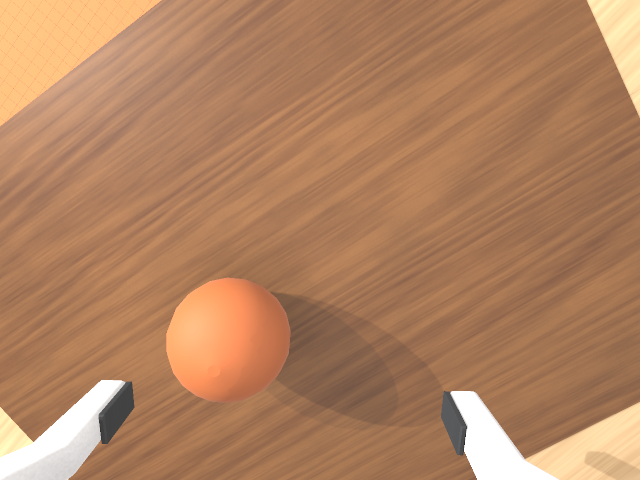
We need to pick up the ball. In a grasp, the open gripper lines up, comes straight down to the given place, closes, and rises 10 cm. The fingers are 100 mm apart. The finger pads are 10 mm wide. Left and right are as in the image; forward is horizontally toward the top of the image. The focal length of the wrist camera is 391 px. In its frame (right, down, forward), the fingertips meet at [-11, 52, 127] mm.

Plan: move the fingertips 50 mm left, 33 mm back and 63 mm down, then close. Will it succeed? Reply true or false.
false
